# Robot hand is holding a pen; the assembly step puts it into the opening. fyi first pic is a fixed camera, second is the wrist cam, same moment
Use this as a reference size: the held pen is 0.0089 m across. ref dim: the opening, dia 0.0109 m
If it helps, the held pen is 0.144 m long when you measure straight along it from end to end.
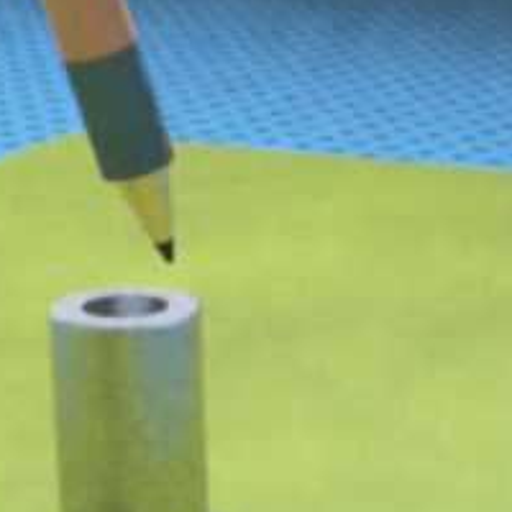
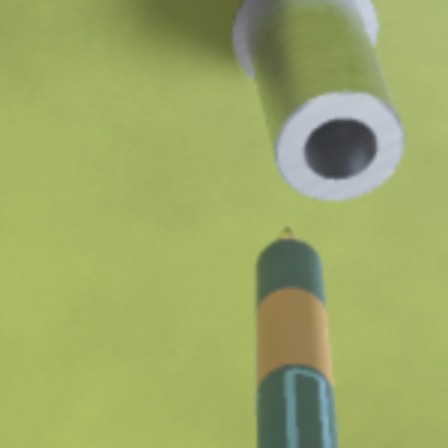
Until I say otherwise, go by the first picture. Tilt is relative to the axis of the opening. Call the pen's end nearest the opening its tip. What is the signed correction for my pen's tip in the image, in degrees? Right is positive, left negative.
-15°

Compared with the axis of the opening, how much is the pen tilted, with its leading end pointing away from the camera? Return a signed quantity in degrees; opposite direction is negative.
5

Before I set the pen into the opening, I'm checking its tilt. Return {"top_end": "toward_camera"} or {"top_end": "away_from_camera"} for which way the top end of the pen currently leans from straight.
{"top_end": "toward_camera"}

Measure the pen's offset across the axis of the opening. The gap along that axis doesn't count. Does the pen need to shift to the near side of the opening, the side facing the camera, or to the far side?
far

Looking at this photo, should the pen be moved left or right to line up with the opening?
It should be moved left.

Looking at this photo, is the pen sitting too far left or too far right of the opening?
It's sitting too far right.
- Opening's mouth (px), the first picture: x=125, y=306
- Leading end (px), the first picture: x=170, y=262
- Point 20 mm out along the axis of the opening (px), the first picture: x=117, y=146
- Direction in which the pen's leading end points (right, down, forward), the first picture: [0.23, 0.87, 0.43]
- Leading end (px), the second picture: x=287, y=230
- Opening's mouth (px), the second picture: x=340, y=149
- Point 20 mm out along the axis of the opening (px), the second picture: x=367, y=236
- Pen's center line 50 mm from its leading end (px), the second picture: x=295, y=414
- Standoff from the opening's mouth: 8 mm
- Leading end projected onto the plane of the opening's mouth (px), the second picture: x=278, y=195
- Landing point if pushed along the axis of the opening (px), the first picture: x=173, y=327

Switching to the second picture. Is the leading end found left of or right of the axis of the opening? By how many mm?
Left, 10 mm

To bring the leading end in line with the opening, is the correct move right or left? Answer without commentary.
Right

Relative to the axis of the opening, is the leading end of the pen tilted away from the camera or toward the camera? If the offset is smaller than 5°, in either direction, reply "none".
Away

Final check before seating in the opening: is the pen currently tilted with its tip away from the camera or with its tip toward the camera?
It is tilted with its tip 16° away from the camera.

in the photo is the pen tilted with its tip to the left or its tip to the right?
right

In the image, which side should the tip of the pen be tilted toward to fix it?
Left
